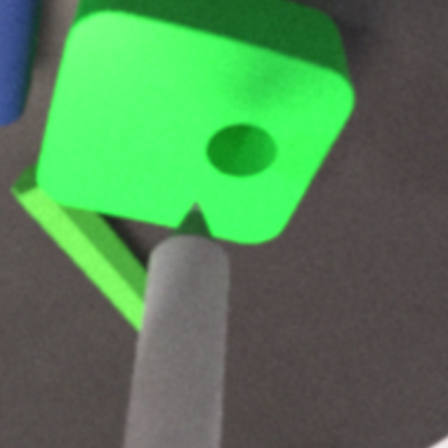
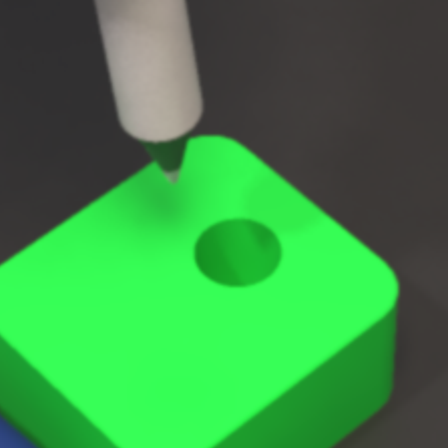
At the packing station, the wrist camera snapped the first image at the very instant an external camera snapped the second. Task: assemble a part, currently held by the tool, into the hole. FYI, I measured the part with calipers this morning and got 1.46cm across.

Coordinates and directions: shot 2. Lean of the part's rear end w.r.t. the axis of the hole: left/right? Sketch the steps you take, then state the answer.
Leading end at (173, 180)
30 mm back along its center line: (152, 67)
If it were straight, that would be at (168, 65)
The difference has a component of 15.7 px left
At about 5.88 px/mm, that's 15.7 / 5.88 = 2.7 mm
Its rear end leans asin(2.7 / 30) = 5° that way, so its leading end points right
=> Left
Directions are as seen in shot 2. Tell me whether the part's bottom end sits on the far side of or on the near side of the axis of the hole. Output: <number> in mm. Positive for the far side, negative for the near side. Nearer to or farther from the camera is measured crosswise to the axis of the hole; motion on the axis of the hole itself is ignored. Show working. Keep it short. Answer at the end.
Shot 2: leading end at (173, 180), hole at (237, 252)
Shot 1: leading end at (196, 203), hole at (241, 151)
Let g be the gap along the axis, d the offset away from shot 2's camera, and s the offset to the right in shot 2
s ≈ -11.3 mm
In shot 2 it looks 13.1 mm out along the axis: 0.63 g + 0.78 d + 0.01 s = 13.1
In shot 1 it looks 10.5 mm out along the axis: 0.61 g - 0.37 d + 0.7 s = 10.5
Solving: g = 27.2 mm, d = -5.0 mm
=> -5.0
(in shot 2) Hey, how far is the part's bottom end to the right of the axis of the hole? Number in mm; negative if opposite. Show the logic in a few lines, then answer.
Leading end at (173, 180), hole at (237, 252)
Gap along the axis ≈ 27.1 mm
Pushed straight in, it lands at (178, 274)
Its miss has a component of 60.1 px left
Scale that way ≈ 5.33 px/mm
Offset = 60.1 / 5.33 = 11.3 mm
=> -11.3
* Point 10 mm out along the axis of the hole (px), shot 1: (242, 177)
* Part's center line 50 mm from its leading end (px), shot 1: (177, 392)
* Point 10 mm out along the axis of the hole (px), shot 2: (237, 218)
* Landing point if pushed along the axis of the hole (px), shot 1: (197, 127)
